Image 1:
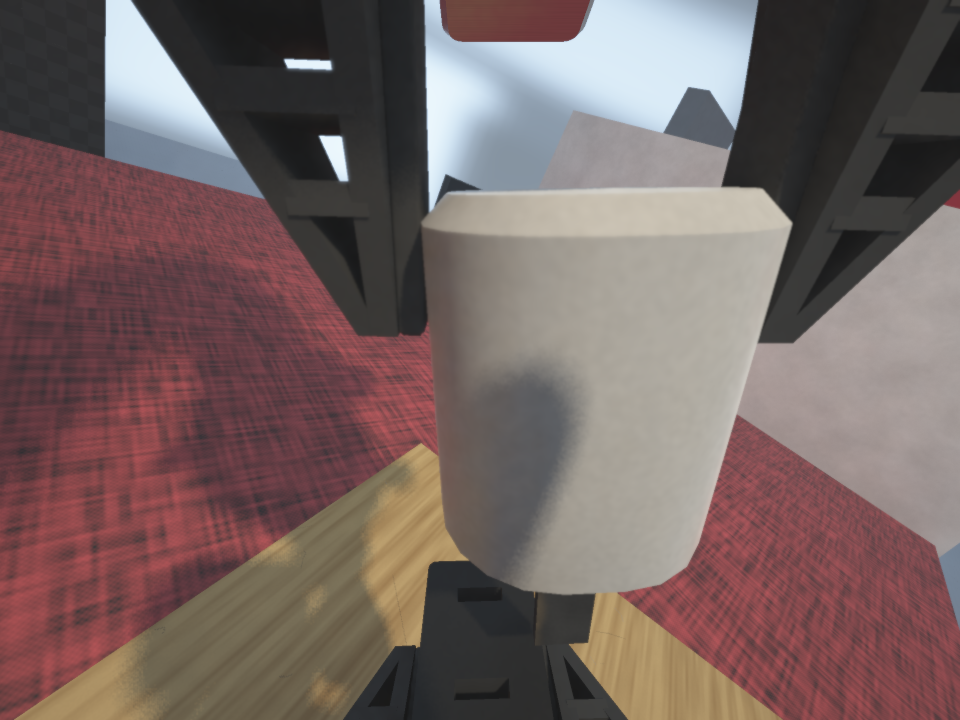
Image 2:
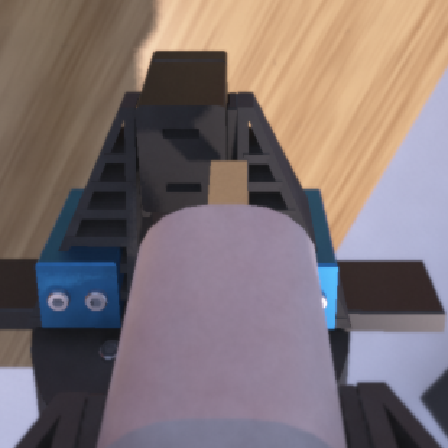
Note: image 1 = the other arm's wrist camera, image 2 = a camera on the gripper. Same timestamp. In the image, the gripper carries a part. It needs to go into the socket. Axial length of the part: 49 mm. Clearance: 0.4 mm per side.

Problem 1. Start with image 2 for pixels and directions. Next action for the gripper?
Move the part 9.3 mm to the left and 1.1 mm away from the viewer. Then push it straight in.

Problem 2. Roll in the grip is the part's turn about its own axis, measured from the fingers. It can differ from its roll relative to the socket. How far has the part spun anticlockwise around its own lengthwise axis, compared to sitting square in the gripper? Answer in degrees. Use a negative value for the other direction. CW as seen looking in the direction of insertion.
+1
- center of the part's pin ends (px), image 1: (549, 589)
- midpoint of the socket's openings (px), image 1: (480, 636)
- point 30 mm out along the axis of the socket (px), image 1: (476, 469)
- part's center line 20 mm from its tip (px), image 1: (559, 470)
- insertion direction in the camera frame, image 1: [0.01, 0.91, 0.41]
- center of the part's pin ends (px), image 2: (229, 192)
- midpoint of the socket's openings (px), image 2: (182, 161)
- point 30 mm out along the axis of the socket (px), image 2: (163, 291)
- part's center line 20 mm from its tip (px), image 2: (227, 285)
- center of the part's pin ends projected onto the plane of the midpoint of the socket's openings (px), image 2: (230, 160)
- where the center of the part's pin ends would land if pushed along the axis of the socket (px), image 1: (545, 632)
